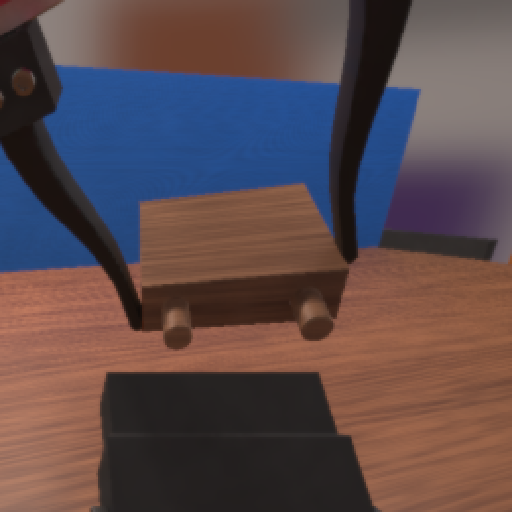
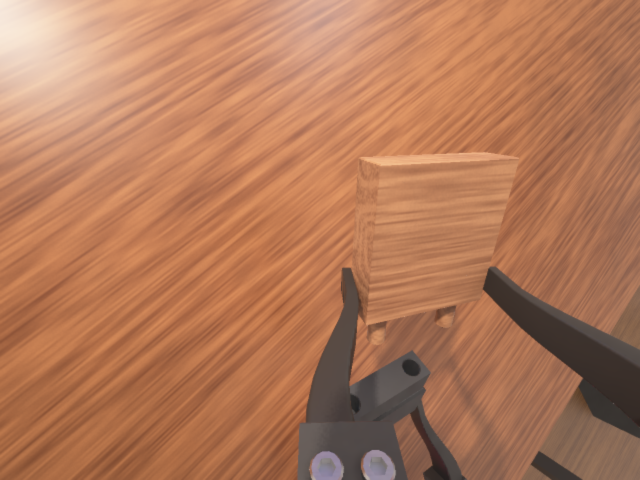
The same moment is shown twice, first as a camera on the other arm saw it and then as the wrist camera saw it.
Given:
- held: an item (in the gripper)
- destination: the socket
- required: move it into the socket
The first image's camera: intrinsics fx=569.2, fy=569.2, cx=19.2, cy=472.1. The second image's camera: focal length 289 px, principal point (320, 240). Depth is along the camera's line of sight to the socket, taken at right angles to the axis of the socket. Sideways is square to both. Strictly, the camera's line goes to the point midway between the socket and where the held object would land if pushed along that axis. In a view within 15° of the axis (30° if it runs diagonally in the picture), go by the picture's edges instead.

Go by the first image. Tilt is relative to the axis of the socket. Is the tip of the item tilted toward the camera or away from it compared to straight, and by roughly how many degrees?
Toward the camera, 16°

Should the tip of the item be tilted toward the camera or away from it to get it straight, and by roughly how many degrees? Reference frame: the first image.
Away from the camera, 16°

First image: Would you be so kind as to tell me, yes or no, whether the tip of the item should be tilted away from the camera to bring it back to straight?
Yes

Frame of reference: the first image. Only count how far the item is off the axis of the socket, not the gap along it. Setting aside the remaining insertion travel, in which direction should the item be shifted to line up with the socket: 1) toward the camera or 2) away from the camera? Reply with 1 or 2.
1

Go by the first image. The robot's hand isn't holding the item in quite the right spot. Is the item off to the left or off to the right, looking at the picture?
It's off to the right.

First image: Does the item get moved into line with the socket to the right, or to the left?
left
